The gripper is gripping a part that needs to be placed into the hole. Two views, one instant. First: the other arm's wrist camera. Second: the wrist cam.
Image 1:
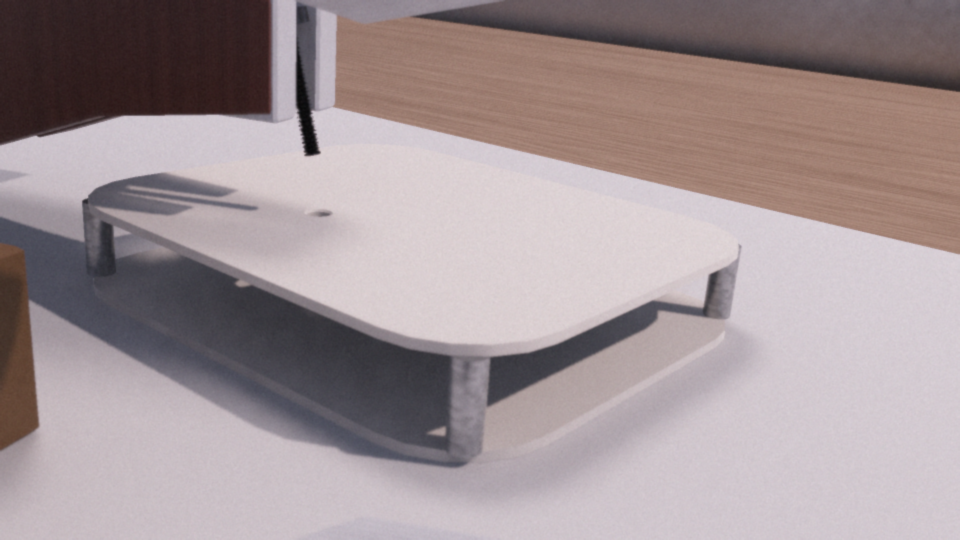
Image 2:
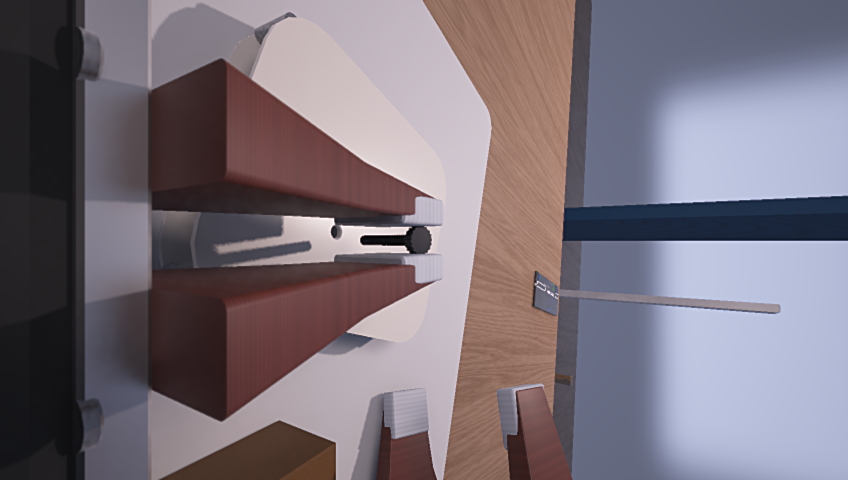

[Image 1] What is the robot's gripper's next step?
Swing the part's rear end 12 deg right and 6 deg closer to the camera, pivoting on its tip. Shift the part 1.2 mm right and 2.3 mm farther from the camera. Then guide it straight in.
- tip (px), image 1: (312, 155)
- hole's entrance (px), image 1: (318, 212)
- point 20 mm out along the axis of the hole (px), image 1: (320, 97)
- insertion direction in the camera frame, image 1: [-0.07, 0.94, 0.33]
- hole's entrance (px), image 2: (336, 231)
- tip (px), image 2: (363, 240)
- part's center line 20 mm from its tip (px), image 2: (411, 240)
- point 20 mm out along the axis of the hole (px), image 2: (389, 230)
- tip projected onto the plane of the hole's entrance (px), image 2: (336, 240)
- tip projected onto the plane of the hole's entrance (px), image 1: (311, 216)
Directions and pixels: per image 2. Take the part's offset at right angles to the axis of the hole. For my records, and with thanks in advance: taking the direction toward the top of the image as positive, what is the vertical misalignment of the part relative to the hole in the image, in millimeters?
-2.6 mm
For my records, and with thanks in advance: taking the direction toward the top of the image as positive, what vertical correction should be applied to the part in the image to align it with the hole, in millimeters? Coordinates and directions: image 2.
+2.6 mm
